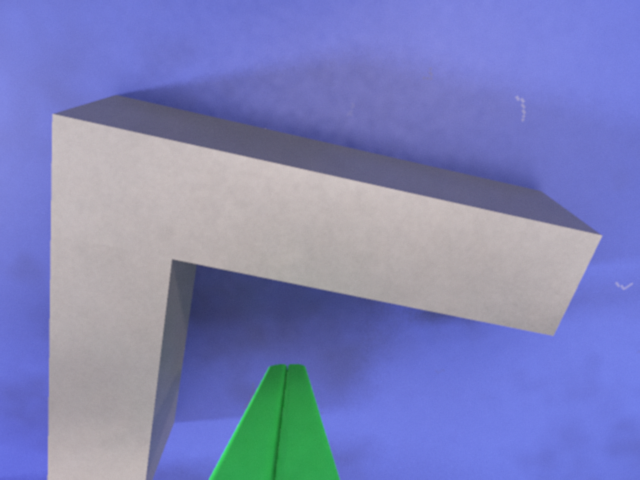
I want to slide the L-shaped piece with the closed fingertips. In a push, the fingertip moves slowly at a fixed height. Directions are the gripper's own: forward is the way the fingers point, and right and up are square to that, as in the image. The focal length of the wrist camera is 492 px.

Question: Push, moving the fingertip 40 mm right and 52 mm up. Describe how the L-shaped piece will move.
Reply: It slides, and turns counterclockwise by about 30° (seen from above).

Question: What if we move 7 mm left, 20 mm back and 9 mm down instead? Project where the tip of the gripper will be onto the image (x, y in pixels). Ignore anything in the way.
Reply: [247, 477]
